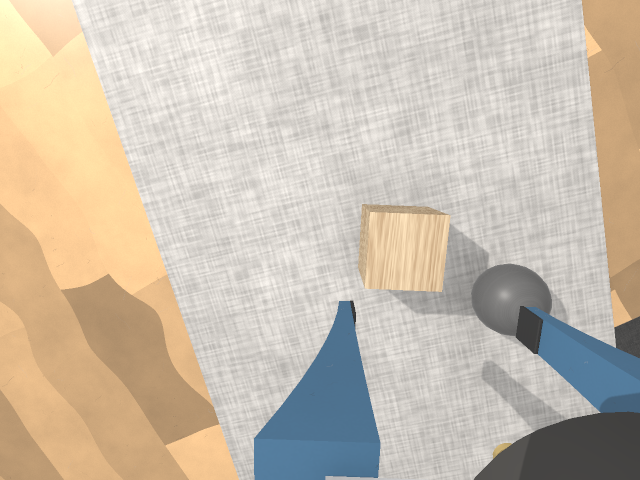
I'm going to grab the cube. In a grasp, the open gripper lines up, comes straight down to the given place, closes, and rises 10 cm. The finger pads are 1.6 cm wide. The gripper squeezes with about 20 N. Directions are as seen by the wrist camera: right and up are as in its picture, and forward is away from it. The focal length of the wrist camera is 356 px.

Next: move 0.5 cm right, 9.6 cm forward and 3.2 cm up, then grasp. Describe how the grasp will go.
It's held firmly, and lifts cleanly.
